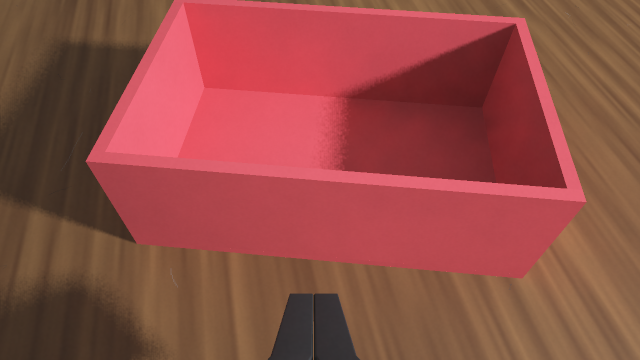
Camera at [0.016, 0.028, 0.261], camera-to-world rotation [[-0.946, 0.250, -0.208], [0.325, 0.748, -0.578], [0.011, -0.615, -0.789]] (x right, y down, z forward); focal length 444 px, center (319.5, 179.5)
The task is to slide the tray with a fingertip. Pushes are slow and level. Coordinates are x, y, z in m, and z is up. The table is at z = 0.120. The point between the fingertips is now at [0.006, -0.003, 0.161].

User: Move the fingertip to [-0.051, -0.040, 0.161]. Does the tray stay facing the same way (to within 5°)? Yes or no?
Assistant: No

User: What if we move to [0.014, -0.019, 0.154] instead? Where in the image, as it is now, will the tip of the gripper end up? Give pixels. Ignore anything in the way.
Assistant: [263, 299]

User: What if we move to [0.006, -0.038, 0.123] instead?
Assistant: [280, 277]

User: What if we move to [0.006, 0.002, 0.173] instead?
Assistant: [321, 343]

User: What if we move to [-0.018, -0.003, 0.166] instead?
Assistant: [414, 297]

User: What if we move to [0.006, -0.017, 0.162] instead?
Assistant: [295, 282]
